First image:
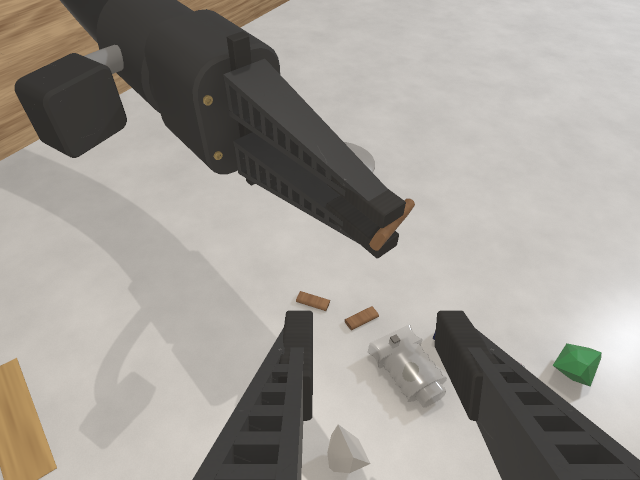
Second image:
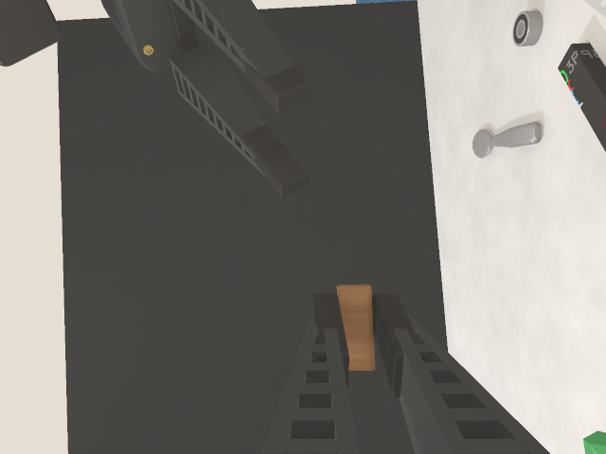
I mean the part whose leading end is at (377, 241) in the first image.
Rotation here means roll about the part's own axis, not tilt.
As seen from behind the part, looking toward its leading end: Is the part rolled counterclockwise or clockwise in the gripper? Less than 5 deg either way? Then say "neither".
counterclockwise
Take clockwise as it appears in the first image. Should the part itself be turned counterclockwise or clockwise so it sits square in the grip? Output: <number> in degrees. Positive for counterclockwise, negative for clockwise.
16
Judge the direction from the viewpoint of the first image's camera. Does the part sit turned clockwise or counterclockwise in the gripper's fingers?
clockwise
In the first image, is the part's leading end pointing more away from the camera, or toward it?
toward
